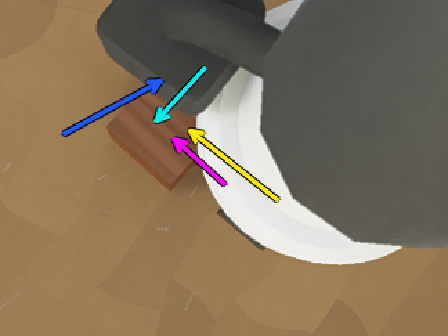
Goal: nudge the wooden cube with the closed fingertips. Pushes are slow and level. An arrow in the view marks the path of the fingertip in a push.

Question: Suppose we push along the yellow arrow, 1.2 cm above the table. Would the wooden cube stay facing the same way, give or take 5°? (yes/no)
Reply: no
